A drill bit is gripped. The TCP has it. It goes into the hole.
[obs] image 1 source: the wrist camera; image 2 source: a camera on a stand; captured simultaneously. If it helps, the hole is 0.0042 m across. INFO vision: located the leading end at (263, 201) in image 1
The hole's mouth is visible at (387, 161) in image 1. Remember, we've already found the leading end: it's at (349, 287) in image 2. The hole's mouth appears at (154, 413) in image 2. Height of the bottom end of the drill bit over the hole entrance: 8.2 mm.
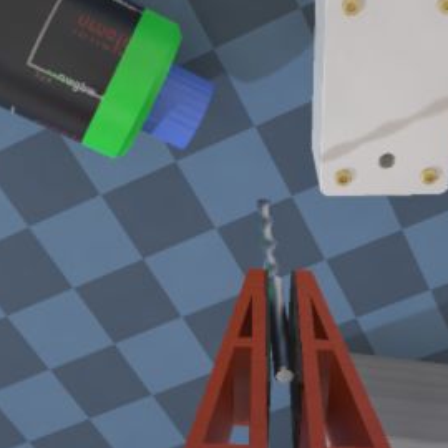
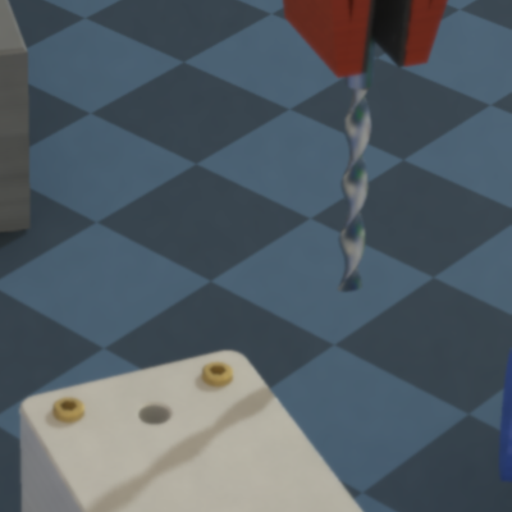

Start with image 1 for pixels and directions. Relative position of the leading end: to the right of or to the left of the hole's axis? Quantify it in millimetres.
Left, 30.8 mm
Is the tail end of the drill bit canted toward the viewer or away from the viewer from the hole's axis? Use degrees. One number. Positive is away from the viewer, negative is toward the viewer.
1
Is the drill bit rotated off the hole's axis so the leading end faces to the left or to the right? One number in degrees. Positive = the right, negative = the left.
-2
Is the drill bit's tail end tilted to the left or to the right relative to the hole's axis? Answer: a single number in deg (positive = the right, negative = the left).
2
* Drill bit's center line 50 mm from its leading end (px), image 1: (281, 348)
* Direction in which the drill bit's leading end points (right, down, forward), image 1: [-0.04, -0.44, 0.90]
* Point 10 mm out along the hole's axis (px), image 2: (155, 351)
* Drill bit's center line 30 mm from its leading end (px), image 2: (358, 92)
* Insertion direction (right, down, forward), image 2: [0.05, 0.80, 0.60]
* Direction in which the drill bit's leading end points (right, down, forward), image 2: [0.08, 0.79, 0.60]
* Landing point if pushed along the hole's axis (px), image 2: (345, 337)
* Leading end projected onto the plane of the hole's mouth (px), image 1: (263, 184)
